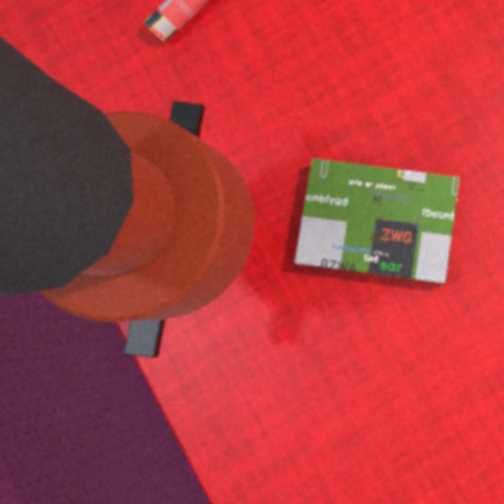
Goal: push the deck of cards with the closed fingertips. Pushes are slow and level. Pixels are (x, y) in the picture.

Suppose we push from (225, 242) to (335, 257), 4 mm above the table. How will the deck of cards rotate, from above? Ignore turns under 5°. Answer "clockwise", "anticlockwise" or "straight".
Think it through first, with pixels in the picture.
In the picture, it goes mostly right.
The center of mass is at (379, 221).
The push's line passes below the center of mass.
Pushing right, below the center of mass, turns it counterclockwise.
Answer: anticlockwise
